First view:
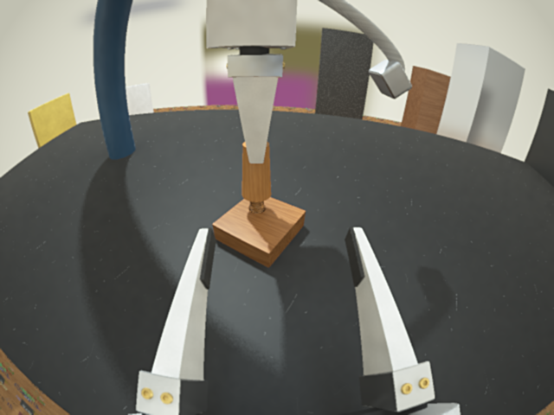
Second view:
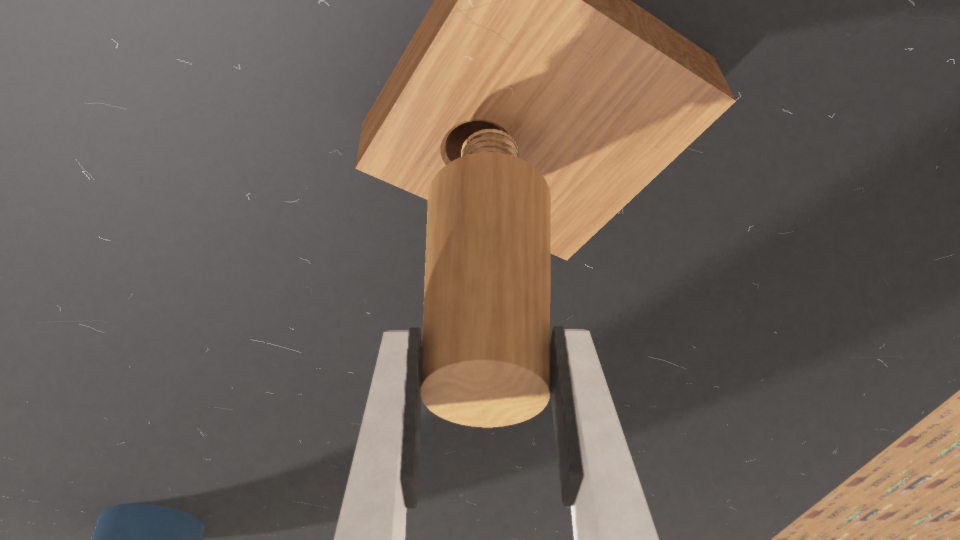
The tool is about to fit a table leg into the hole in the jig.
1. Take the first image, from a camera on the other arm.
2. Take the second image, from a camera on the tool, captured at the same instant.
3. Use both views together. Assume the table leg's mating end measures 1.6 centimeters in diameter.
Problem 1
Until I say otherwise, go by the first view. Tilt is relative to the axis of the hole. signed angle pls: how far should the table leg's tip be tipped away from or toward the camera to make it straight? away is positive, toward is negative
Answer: +3°

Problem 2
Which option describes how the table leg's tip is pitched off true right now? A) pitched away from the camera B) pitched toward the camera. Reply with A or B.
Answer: B

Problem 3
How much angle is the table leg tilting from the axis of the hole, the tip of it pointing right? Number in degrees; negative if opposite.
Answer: 0

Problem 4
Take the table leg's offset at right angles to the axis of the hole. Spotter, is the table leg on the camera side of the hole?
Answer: Yes

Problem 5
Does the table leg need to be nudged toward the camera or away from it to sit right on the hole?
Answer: Away from it

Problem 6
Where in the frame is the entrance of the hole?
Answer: (257, 207)

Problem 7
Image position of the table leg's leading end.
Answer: (256, 209)

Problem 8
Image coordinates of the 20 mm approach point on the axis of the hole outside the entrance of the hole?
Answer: (256, 193)

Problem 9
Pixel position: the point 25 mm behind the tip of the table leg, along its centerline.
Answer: (256, 190)

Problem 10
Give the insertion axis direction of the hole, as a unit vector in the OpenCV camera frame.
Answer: [-0.04, 0.79, 0.61]

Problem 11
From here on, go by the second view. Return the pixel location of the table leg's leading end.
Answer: (490, 151)

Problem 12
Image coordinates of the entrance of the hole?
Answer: (477, 150)

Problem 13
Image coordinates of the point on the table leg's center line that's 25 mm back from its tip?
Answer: (488, 214)

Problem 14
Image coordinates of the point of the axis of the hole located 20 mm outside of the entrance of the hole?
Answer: (478, 199)

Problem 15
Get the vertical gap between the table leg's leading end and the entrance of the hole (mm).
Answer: 0

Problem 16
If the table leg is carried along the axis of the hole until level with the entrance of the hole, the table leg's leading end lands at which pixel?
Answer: (490, 149)

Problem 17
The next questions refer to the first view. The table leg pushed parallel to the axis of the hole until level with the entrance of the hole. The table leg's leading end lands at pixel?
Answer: (256, 209)
